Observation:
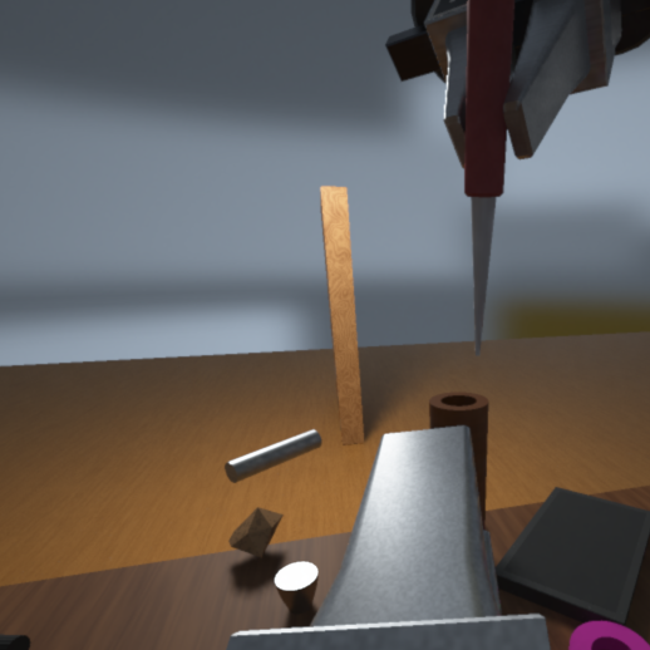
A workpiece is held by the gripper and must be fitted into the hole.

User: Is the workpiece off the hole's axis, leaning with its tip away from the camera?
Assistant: Yes

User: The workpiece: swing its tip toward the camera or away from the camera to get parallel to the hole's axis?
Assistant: Toward

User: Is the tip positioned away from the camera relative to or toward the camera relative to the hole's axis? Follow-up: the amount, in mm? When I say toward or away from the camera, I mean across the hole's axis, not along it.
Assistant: 32.2 mm away

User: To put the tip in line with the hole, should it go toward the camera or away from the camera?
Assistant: Toward

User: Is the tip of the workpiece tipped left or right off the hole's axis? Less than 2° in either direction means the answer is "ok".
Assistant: ok
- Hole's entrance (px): (458, 400)
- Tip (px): (477, 355)
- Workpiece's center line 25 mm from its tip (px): (480, 278)
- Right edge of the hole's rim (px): (477, 400)
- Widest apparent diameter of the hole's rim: 36 px
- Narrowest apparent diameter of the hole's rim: 11 px
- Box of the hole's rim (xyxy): [440, 395, 477, 406]
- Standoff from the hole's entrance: 5.7 mm
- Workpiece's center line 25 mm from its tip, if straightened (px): (479, 277)
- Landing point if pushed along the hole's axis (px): (477, 371)
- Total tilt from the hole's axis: 9.0°
